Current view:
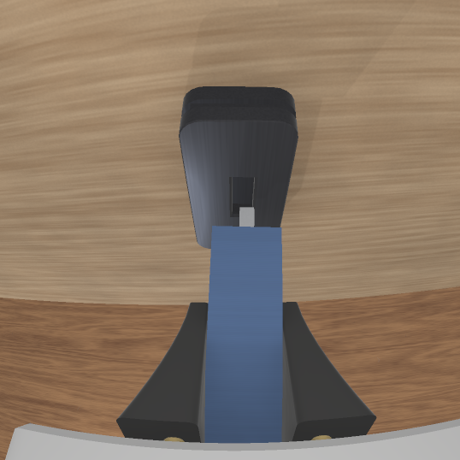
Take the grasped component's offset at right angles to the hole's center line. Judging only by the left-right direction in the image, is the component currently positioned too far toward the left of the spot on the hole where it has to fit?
No
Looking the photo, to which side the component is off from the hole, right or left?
Right
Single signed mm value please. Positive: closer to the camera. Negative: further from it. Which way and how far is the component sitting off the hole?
-1.8
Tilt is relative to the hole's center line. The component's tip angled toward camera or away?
toward
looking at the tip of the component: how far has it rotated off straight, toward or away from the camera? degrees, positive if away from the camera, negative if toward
-6°
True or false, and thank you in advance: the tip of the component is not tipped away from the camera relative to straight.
True
